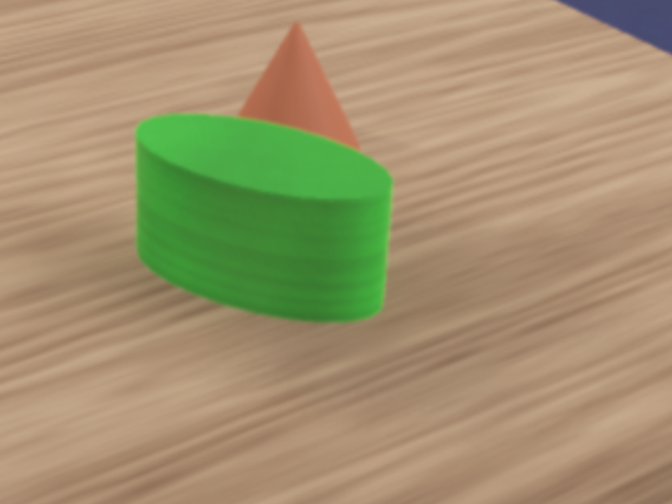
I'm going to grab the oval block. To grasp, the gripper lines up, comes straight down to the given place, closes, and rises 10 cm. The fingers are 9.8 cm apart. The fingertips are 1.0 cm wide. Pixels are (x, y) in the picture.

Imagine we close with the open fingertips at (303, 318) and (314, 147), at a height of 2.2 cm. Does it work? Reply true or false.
true
